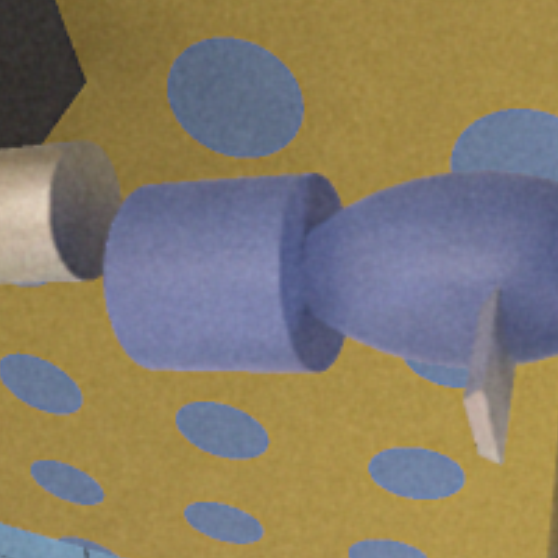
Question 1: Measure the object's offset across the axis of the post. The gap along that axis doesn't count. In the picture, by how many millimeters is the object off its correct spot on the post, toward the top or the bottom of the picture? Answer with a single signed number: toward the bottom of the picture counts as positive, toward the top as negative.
+7 mm

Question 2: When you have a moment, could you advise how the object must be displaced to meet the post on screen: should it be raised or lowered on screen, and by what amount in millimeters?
Raised, 7 mm

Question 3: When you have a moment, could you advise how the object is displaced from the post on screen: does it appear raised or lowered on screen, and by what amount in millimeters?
Lowered, 7 mm

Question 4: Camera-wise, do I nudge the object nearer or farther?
nearer

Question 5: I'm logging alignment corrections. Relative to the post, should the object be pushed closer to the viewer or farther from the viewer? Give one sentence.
It should be pushed closer to the viewer.

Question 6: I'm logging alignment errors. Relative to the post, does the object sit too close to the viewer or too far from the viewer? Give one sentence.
It sits too far from the viewer.

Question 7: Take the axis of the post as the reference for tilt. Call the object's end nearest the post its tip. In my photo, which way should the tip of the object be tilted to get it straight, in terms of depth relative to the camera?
Toward the camera

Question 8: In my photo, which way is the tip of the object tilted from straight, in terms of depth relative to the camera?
Away from the camera
